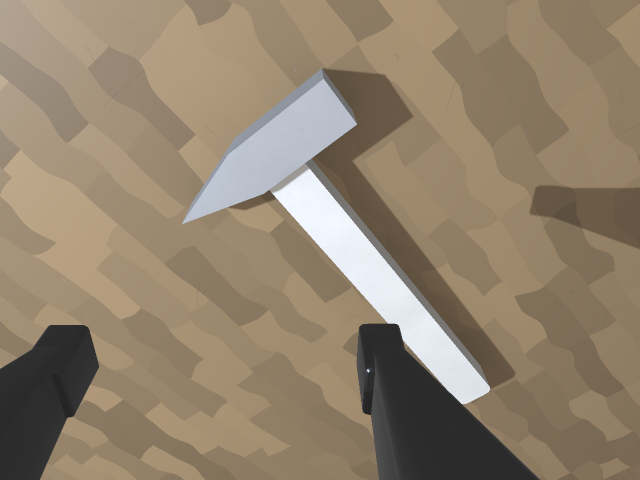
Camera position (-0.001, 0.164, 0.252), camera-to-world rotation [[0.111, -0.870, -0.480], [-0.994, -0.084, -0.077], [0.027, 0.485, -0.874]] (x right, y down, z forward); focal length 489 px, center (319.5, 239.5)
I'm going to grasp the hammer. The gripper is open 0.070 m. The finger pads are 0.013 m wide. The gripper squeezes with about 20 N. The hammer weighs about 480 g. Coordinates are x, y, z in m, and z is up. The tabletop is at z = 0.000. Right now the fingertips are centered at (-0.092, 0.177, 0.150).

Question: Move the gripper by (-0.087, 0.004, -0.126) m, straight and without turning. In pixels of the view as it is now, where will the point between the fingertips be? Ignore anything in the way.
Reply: (248, 313)

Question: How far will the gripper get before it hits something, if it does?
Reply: All the way

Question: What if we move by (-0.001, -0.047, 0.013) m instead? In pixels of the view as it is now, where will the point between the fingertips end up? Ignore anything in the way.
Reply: (409, 395)

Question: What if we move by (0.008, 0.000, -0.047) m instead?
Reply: (246, 236)

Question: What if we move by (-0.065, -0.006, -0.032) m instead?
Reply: (250, 420)

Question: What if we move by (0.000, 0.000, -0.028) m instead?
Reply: (239, 287)

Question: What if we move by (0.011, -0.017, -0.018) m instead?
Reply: (295, 280)
